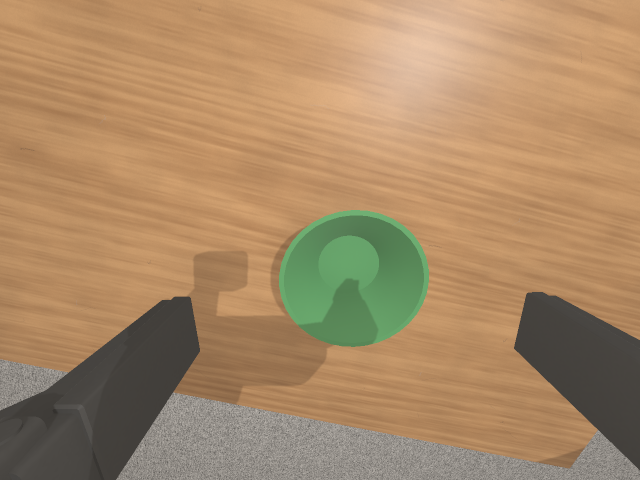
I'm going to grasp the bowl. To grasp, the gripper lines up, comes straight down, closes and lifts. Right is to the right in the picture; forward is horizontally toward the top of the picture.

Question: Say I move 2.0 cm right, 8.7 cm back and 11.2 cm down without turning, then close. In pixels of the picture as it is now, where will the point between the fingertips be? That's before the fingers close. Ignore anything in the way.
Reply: [359, 333]

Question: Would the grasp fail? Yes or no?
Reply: Yes
